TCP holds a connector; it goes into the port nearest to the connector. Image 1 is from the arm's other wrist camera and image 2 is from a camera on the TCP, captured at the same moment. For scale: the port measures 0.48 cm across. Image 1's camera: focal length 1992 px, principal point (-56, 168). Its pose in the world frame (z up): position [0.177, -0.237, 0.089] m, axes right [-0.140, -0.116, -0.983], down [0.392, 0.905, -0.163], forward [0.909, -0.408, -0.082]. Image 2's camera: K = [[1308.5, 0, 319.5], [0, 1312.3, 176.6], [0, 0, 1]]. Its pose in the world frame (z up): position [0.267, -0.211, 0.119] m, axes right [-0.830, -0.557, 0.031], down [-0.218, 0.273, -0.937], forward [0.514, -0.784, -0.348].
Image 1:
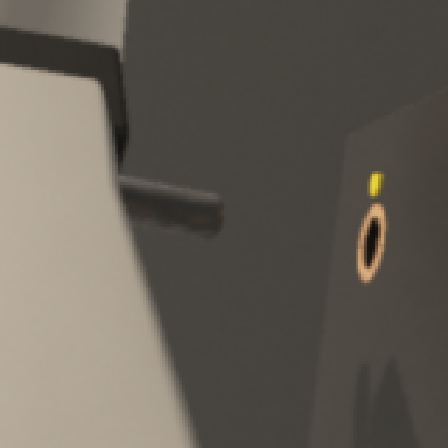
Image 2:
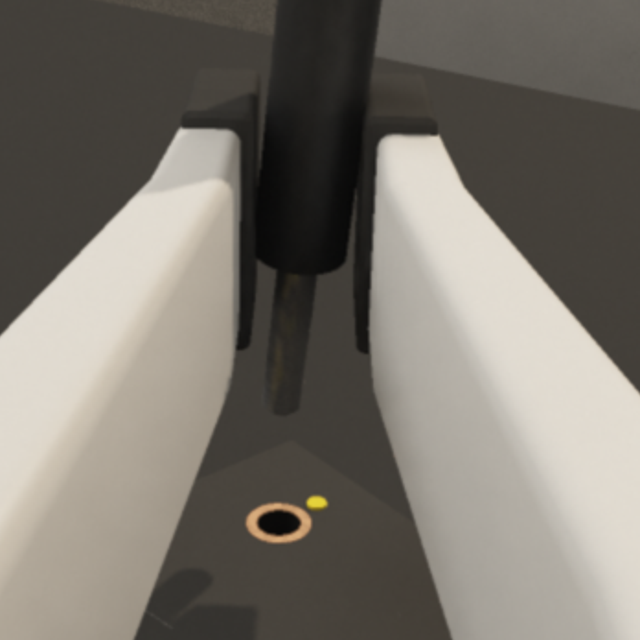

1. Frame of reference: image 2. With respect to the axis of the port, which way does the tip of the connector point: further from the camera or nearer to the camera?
further

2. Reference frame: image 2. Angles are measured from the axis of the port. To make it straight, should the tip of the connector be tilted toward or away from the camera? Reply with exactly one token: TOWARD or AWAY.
TOWARD

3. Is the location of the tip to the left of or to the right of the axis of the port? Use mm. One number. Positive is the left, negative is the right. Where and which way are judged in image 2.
0.1

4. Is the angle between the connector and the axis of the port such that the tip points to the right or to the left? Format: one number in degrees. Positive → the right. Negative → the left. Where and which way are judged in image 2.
-4.6

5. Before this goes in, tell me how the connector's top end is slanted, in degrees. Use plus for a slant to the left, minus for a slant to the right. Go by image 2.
-4.6°

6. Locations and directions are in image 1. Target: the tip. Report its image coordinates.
(218, 218)

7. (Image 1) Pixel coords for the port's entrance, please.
(371, 242)

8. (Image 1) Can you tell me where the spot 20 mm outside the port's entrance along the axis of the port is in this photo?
(149, 206)

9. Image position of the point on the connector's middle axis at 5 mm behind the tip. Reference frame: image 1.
(164, 208)

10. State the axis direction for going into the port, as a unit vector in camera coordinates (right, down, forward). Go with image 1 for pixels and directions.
[0.98, 0.16, 0.08]

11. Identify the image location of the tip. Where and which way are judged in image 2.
(280, 407)

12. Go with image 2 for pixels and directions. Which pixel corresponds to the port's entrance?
(278, 523)

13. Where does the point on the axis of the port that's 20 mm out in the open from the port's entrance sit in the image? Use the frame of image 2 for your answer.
(282, 353)

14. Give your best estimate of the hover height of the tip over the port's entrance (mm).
13.8 mm

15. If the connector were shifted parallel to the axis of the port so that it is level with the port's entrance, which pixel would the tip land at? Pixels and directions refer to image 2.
(278, 523)

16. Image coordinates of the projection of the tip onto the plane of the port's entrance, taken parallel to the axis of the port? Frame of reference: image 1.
(371, 243)
